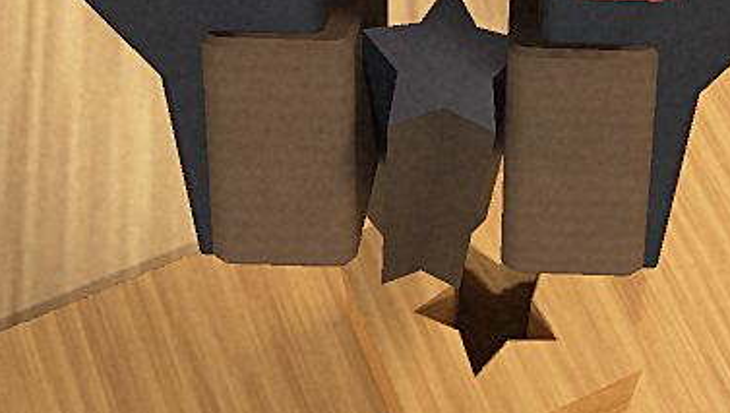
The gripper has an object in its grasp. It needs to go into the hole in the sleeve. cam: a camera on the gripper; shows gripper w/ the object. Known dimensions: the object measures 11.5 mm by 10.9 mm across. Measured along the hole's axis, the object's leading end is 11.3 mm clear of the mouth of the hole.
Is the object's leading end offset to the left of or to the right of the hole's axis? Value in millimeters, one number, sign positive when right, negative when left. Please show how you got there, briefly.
Tip at [423, 235], hole at [490, 302]
Gap along the axis ≈ 11.3 mm
Pushed straight in, it lands at [425, 277]
Its miss has a component of 64.4 px left
Scale that way ≈ 10.05 px/mm
Offset = 64.4 / 10.05 = 6.4 mm
Answer: -6.4
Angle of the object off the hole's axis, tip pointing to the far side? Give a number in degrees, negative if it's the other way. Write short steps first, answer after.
Tip at [423, 235]
30 mm back along its center line: [438, 120]
If it were straight, that would be at [415, 87]
The difference has a component of 31.8 px to the near side
At about 12.02 px/mm, that's 31.8 / 12.02 = 2.6 mm
Its rear end leans asin(2.6 / 30) = 5° that way, so its tip points to the far side
Answer: +5
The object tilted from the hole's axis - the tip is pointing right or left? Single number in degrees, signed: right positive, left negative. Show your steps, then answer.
Tip at [423, 235]
30 mm back along its center line: [438, 120]
If it were straight, that would be at [415, 87]
The difference has a component of 23.7 px right
At about 13.45 px/mm, that's 23.7 / 13.45 = 1.8 mm
Its rear end leans asin(1.8 / 30) = 3° that way, so its tip points left
Answer: -3
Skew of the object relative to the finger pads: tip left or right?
left
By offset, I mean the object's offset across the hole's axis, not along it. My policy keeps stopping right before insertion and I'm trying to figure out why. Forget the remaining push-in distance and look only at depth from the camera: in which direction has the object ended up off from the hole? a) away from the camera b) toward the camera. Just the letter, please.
a
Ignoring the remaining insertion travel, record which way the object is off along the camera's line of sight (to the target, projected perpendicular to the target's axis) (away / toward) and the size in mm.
Away, 2.7 mm
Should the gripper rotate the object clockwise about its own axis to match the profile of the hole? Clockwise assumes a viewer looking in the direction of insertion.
no
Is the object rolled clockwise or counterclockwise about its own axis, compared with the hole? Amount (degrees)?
27° clockwise
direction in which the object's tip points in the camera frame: [-0.11, 0.40, 0.91]
